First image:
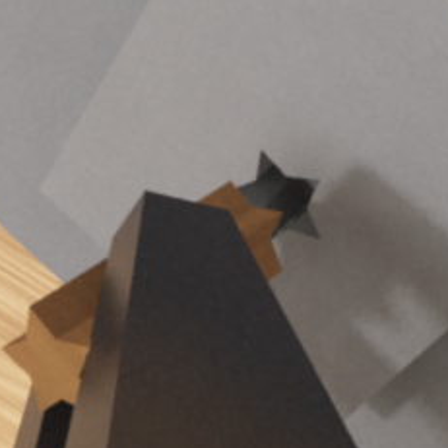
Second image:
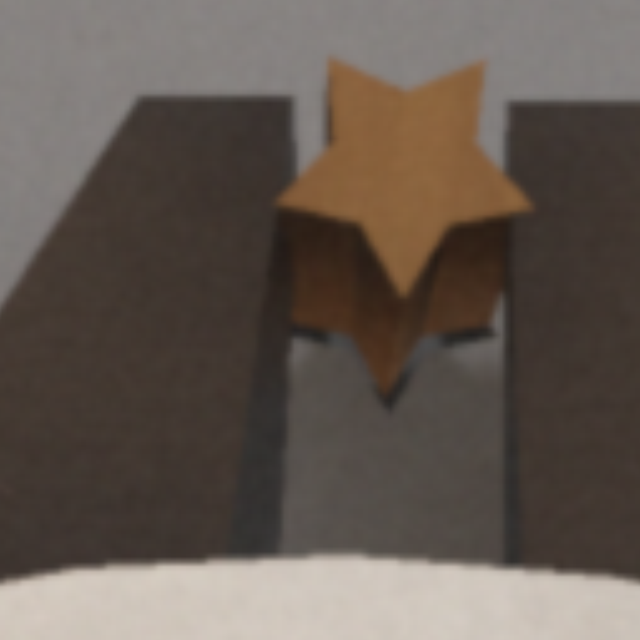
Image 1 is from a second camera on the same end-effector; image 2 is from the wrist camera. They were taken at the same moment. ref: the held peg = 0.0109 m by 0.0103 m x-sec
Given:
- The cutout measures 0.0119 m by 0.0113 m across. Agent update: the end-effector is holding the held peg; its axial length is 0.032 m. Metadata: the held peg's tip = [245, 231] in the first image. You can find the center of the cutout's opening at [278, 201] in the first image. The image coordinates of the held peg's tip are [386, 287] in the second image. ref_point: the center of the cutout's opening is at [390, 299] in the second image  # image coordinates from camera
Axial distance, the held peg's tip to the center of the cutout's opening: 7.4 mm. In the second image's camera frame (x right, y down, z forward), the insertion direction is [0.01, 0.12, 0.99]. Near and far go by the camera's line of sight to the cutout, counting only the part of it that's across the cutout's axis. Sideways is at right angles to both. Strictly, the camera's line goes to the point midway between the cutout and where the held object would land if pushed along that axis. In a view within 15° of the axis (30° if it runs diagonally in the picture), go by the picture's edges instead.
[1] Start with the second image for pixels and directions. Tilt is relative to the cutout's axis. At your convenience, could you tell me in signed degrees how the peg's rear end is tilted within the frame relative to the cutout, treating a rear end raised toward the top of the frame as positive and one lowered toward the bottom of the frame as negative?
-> +6°

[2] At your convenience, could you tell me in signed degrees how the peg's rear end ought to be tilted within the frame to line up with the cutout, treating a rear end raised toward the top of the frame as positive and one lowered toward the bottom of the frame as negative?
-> -6°

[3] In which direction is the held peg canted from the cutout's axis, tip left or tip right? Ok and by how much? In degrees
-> 2° left

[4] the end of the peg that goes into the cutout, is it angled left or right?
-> left
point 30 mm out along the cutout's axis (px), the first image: [129, 345]
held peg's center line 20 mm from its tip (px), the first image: [131, 310]
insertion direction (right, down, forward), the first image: [0.49, -0.51, 0.70]
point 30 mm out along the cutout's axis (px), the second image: [378, 259]
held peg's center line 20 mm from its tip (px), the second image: [397, 216]
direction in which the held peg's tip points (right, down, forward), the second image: [-0.03, 0.22, 0.98]
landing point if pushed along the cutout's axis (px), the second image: [389, 296]
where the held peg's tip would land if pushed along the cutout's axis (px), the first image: [277, 200]
